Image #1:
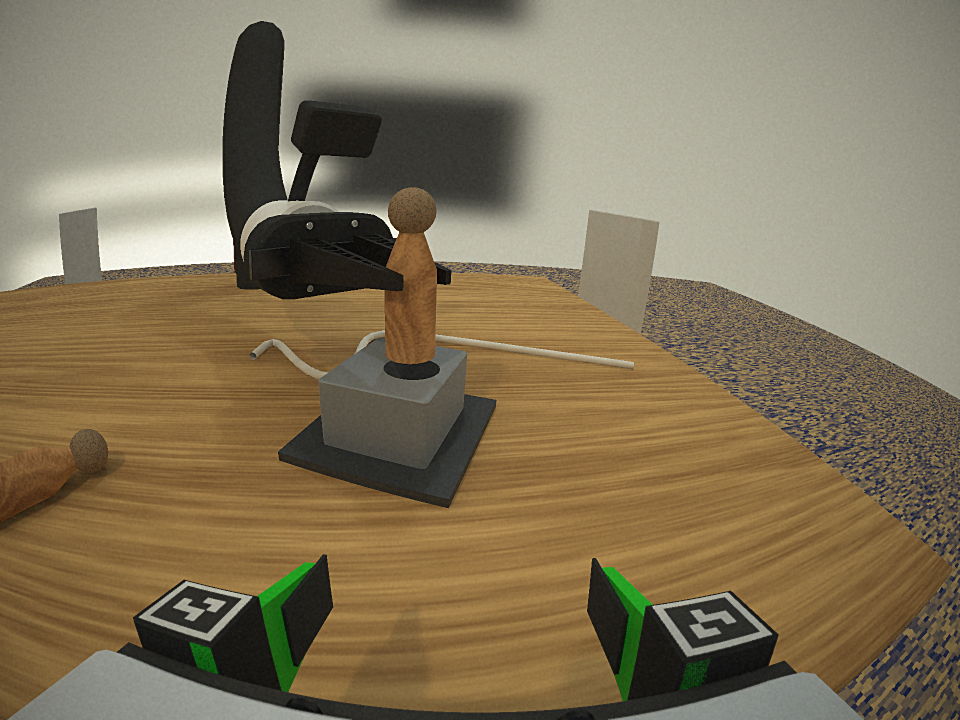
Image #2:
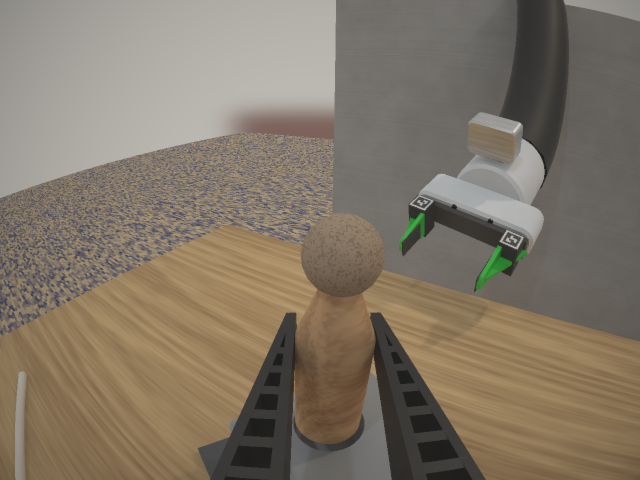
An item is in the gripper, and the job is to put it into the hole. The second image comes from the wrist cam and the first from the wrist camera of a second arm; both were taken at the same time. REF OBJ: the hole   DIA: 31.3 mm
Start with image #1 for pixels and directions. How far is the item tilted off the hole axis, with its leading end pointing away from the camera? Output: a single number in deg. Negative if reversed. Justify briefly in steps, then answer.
If it were straight, the item would be seen about 69° from end-on
It's seen about 67° from end-on
Its top leans 69 - 67 = 2° towards the camera, so its leading end points away from the camera
=> 2

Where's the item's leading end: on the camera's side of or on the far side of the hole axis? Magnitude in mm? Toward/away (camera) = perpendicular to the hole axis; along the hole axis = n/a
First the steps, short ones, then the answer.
Image #1: leading end at (410, 354), hole at (411, 368)
Image #2: leading end at (327, 418), hole at (329, 422)
Let g be the gap along the axis, d the offset away from image #1's camera, and s the offset to the right in image #1
s ≈ -1.0 mm
In image #1 it looks 7.4 mm out along the axis: 0.92 g + 0.39 d = 7.4
In image #2 it looks 1.7 mm out along the axis: 0.58 g - 0.67 d + 0.45 s = 1.7
Solving: g = 6.9 mm, d = 2.7 mm
=> 2.7 mm to the far side

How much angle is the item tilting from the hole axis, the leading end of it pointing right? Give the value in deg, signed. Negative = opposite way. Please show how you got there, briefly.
Leading end at (410, 354)
50 mm back along its center line: (410, 264)
If it were straight, that would be at (413, 264)
The difference has a component of 2.7 px left
At about 1.94 px/mm, that's 2.7 / 1.94 = 1.4 mm
Its top leans asin(1.4 / 50) = 2° that way, so its leading end points right
=> 2

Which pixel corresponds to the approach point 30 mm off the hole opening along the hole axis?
(413, 315)

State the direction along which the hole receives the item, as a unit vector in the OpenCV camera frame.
[-0.08, 0.93, 0.37]

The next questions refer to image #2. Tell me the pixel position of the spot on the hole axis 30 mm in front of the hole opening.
(331, 377)

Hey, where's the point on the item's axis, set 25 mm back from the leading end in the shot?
(331, 379)

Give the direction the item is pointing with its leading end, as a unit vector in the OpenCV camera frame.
[-0.05, 0.91, 0.42]

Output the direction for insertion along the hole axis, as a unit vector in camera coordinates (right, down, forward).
[-0.01, 0.91, 0.42]

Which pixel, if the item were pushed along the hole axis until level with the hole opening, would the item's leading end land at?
(327, 427)

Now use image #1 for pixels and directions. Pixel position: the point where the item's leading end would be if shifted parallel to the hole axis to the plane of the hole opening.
(410, 366)

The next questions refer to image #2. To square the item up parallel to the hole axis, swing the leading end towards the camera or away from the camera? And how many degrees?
0°
